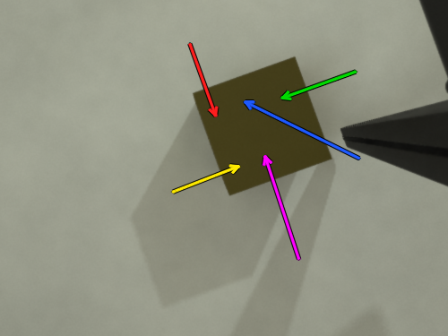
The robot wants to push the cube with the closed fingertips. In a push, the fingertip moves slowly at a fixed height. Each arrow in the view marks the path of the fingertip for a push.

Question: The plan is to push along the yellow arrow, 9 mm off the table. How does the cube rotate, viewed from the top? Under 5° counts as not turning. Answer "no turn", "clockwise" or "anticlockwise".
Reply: anticlockwise

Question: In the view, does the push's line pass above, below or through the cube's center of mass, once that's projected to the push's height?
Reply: Below it

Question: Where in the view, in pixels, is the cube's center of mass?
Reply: (255, 127)

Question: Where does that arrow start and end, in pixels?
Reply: From (173, 191) to (238, 166)
